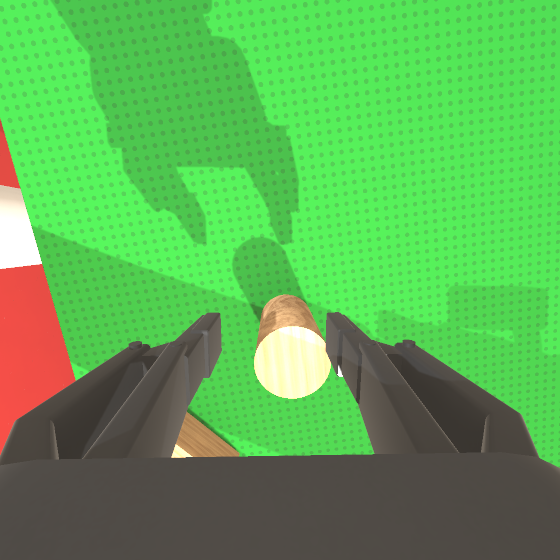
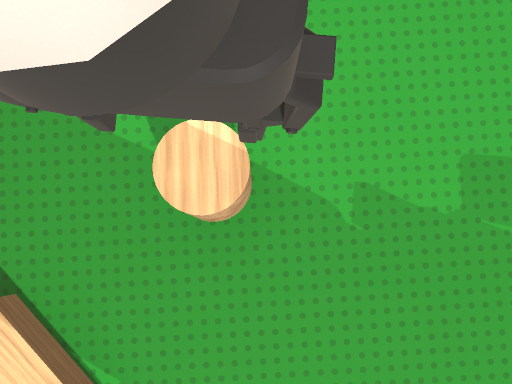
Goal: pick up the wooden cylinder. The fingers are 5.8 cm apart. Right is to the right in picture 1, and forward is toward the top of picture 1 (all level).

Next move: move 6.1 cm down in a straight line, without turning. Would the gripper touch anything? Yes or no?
Yes
